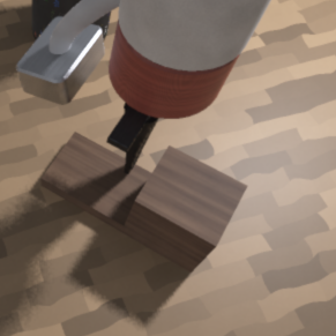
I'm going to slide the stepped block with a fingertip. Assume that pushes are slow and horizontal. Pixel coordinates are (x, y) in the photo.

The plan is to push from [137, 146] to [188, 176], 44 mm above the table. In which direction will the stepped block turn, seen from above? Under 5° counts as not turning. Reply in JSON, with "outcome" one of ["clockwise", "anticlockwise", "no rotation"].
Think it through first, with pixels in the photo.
In the photo, it goes mostly right.
The center of mass is at [161, 203]. Projected to the push's height, it's at [166, 193].
The push's line passes above the center of mass.
Pushing right, above the center of mass, turns it clockwise.
Answer: {"outcome": "clockwise"}
